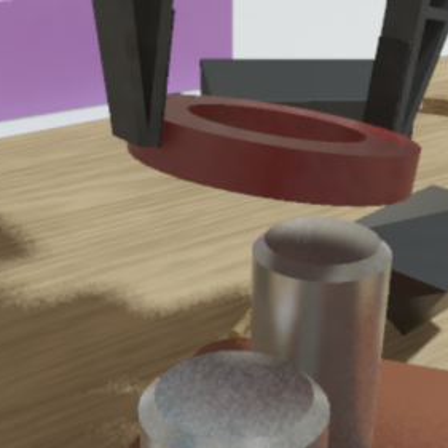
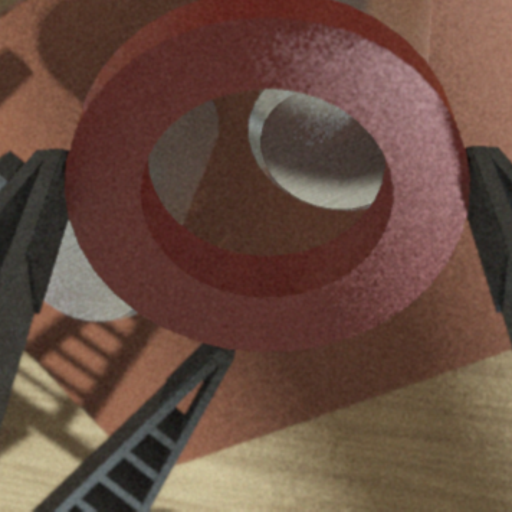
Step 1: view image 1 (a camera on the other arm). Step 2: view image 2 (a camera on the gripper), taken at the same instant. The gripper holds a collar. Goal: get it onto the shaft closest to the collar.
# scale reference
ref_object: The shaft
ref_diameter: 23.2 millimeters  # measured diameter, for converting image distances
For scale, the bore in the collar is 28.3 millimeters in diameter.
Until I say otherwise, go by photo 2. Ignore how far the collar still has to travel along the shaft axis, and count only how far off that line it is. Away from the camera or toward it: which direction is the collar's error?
Toward the camera.
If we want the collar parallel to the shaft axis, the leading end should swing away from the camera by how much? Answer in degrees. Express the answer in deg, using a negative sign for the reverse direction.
-5
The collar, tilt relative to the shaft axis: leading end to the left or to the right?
Left
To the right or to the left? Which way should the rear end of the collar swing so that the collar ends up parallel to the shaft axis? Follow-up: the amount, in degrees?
Left, 10°
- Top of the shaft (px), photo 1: (322, 239)
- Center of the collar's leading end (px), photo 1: (270, 168)
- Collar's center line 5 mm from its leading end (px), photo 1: (275, 136)
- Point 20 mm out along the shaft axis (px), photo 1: (330, 117)
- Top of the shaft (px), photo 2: (331, 150)
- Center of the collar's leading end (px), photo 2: (266, 161)
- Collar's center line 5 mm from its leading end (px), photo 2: (266, 187)
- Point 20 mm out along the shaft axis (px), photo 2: (308, 258)
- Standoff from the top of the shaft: 11.5 mm
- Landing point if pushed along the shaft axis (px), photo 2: (283, 106)
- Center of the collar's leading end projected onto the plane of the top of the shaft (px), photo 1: (268, 235)
